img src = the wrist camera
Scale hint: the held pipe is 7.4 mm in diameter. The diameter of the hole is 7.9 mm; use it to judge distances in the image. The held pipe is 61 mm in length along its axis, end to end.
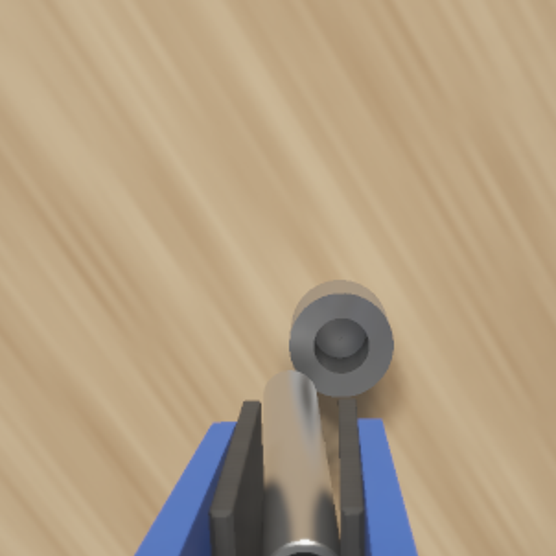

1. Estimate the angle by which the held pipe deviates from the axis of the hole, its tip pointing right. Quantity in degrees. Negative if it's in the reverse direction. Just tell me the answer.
-2.3

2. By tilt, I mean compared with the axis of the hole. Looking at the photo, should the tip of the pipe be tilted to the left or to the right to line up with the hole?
To the right.

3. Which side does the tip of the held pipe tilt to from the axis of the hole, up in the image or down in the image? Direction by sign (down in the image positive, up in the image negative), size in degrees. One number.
-1.1

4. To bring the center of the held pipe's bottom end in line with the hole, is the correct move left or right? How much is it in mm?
Right, 7.2 mm

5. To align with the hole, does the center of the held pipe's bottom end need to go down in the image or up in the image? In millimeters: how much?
Up, 5.4 mm

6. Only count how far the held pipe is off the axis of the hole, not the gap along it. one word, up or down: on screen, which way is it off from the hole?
down
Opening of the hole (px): (341, 346)
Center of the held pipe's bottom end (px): (289, 396)
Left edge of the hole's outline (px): (313, 346)
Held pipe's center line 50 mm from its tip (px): (300, 533)
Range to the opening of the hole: 16.0 cm
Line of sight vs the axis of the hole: 11.4°
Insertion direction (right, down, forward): [-0.01, -0.36, 0.93]
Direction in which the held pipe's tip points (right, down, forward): [-0.05, -0.37, 0.93]
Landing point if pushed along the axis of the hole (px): (291, 383)
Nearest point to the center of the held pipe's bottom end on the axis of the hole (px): (342, 357)
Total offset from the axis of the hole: 9.0 mm
